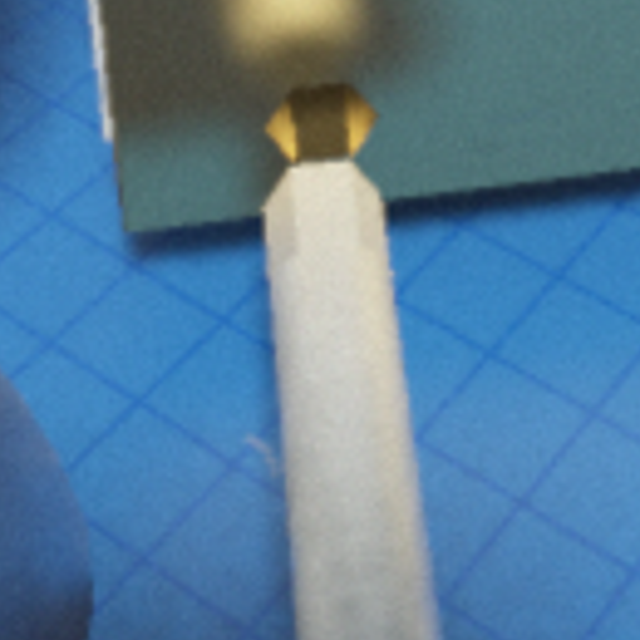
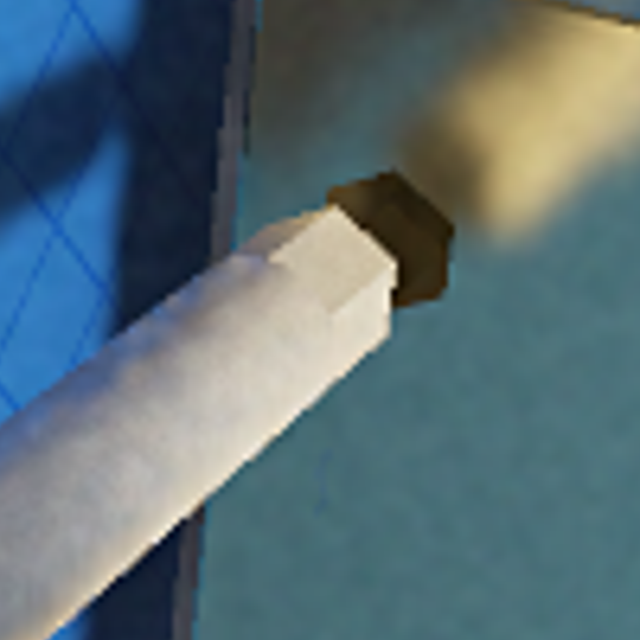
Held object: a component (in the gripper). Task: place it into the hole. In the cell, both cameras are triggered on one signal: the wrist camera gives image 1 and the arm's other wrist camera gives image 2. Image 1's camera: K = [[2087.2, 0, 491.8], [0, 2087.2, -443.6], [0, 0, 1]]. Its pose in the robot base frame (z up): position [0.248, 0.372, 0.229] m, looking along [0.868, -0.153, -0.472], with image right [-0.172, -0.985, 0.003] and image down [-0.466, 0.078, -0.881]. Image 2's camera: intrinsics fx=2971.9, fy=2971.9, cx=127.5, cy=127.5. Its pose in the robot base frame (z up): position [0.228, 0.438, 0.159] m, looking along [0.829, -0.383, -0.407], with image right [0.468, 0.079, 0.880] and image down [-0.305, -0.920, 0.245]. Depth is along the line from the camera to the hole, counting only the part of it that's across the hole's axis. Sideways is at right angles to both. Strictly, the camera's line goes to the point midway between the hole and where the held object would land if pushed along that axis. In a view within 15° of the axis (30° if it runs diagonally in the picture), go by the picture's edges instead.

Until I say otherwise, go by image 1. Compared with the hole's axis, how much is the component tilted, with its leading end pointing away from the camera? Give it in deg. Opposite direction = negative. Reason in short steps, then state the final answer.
If it were straight, the component would be seen about 45° from end-on
It's seen about 45° from end-on
Its rear end leans 45 - 45 = 0°
So: 0
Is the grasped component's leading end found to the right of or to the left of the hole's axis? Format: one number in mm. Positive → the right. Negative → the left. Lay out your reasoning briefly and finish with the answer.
Leading end at [321, 196], hole at [322, 122]
Gap along the axis ≈ 8.7 mm
Pushed straight in, it lands at [311, 123]
Its miss has a component of 11.6 px to the left
Scale that way ≈ 11.61 px/mm
Offset = 11.6 / 11.61 = 1.0 mm
So: -1.0
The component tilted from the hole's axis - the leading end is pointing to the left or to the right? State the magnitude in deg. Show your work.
Leading end at [321, 196]
30 mm back along its center line: [355, 505]
If it were straight, that would be at [364, 506]
The difference has a component of 8.9 px to the left
At about 14.29 px/mm, that's 8.9 / 14.29 = 0.6 mm
Its rear end leans asin(0.6 / 30) = 1° that way, so its leading end points to the right
So: 1° right
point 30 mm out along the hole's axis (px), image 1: [363, 404]
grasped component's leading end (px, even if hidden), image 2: [330, 277]
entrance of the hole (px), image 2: [385, 243]
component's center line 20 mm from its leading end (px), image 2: [179, 400]
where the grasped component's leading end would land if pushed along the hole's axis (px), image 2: [388, 228]
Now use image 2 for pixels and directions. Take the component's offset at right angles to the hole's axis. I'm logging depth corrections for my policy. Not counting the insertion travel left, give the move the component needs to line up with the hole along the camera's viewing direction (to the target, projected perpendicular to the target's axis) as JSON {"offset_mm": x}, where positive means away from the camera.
{"offset_mm": 0.8}
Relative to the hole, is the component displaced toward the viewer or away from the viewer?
Toward the viewer
